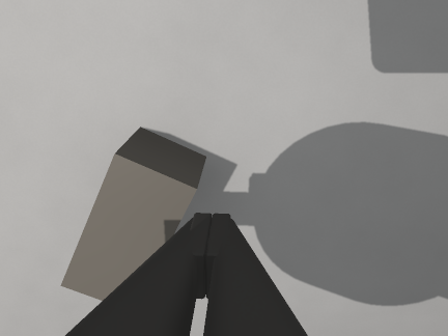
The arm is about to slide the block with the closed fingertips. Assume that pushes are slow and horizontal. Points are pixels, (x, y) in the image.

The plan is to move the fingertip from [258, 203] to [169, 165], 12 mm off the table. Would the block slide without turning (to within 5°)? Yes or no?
No
